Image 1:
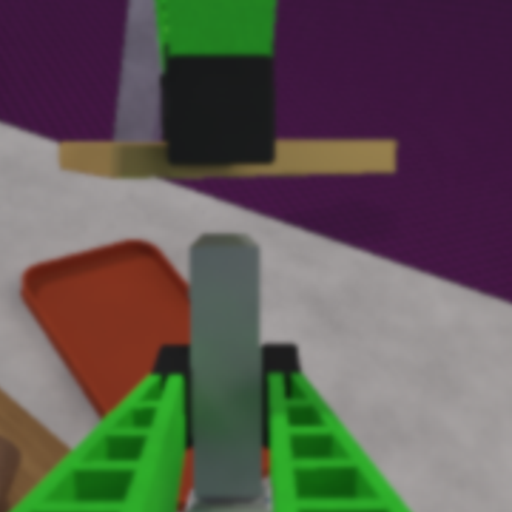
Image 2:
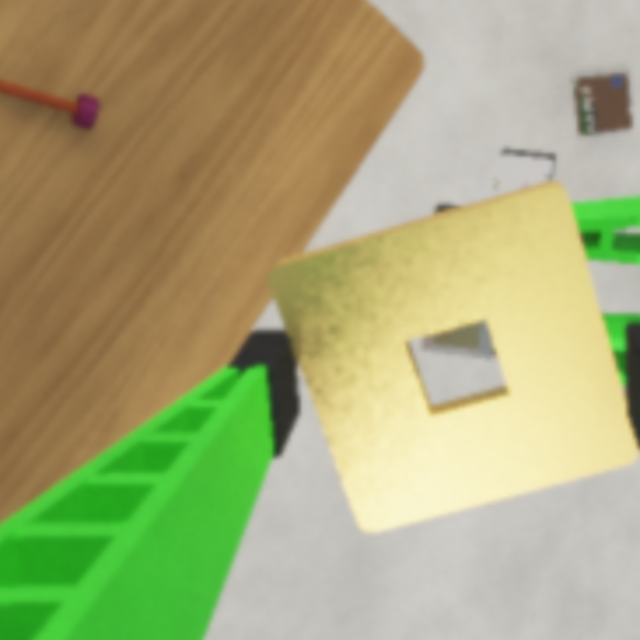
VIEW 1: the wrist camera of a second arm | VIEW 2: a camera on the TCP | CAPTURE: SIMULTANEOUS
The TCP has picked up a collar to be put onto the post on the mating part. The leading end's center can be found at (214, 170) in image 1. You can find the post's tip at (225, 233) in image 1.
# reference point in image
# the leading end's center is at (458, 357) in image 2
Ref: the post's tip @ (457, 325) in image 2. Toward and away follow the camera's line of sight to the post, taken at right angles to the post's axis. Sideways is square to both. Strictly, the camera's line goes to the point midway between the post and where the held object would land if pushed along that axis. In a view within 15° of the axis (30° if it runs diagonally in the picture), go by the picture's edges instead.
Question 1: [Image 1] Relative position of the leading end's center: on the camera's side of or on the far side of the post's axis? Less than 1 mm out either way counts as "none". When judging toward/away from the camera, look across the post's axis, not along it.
camera's side
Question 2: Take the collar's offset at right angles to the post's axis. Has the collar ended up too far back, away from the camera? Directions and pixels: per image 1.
No
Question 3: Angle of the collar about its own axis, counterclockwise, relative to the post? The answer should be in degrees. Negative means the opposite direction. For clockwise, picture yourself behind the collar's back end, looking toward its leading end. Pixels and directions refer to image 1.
+22.1
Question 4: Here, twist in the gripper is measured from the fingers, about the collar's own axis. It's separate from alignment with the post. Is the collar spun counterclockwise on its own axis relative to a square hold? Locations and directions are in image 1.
yes
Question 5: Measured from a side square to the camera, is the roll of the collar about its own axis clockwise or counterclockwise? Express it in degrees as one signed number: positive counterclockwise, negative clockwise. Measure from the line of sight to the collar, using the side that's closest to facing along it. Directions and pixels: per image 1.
+19.4
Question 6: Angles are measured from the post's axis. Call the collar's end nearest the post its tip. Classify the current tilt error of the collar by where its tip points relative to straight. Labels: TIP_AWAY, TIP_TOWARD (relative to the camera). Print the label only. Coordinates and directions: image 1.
TIP_AWAY
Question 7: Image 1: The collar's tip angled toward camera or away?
away
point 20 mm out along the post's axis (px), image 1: (223, 105)
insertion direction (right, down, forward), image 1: [0.01, 0.99, 0.12]
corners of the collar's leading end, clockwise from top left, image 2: (269, 262), (562, 176), (637, 448), (366, 519)
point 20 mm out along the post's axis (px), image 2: (436, 371)
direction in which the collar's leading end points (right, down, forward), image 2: [0.01, -0.32, 0.95]
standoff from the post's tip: 9.8 mm
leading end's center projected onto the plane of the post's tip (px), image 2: (467, 336)
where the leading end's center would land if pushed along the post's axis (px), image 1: (215, 233)
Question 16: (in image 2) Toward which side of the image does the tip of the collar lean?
Left
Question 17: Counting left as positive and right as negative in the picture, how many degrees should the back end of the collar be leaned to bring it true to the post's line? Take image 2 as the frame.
6.2°
